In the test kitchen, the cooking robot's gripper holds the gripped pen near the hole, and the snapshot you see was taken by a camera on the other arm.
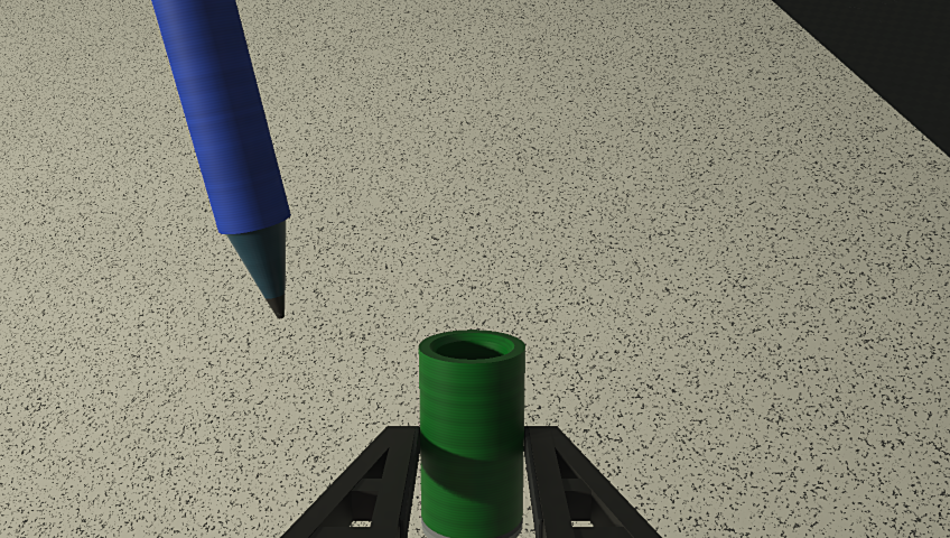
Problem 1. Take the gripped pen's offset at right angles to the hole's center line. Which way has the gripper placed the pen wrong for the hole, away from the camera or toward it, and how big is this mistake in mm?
Toward the camera, 3 mm.

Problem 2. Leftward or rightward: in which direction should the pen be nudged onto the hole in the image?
Rightward

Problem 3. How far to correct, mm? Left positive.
-28 mm

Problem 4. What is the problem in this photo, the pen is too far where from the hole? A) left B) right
A

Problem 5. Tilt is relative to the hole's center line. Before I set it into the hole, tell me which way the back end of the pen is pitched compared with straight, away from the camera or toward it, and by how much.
Toward the camera by 4°

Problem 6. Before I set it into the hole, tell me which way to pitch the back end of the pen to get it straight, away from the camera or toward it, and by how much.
Away from the camera by 4°

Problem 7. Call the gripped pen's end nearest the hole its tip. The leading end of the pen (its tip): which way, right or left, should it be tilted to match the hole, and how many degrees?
Left, 11°
